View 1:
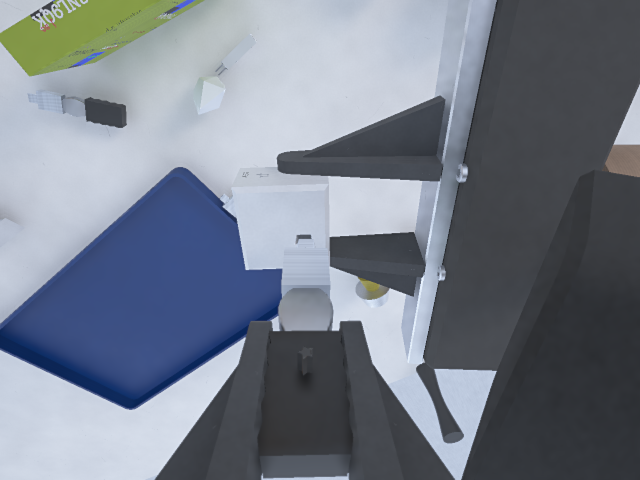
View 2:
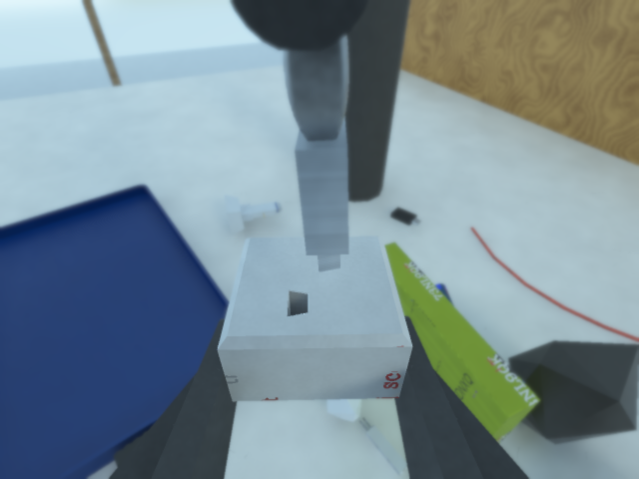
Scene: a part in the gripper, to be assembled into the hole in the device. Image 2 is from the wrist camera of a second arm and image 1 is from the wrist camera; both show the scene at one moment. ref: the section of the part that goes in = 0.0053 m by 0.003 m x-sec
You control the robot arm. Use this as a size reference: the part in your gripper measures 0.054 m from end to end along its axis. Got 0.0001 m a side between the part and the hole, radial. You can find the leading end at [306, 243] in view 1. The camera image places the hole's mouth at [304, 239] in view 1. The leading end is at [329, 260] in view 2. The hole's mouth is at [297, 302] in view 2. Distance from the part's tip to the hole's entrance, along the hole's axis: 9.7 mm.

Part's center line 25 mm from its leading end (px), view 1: [305, 313]
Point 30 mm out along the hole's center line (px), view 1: [302, 310]
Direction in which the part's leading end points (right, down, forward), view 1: [-0.03, -0.59, 0.81]
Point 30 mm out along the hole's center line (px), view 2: [287, 115]
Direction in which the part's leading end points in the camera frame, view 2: [0.06, 0.80, 0.60]
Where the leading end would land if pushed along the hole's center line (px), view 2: [328, 306]
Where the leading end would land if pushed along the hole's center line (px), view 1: [306, 224]
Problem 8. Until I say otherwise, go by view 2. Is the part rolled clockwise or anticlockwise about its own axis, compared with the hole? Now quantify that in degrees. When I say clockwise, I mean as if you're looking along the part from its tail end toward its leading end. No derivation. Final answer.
Clockwise, 2.9°
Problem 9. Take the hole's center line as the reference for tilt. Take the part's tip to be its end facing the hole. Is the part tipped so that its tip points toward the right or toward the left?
Its tip points toward the right.
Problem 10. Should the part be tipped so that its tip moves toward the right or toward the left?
Its tip should move toward the left.
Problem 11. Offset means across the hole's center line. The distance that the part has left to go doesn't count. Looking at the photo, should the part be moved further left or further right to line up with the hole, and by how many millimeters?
Further left, 5.0 mm
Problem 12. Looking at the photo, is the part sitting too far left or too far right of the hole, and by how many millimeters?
Too far right, 5.0 mm
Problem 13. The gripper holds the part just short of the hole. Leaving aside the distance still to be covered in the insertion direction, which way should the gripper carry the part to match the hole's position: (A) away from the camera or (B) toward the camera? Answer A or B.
A
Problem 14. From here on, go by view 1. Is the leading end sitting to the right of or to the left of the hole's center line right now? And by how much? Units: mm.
Right, 0.6 mm
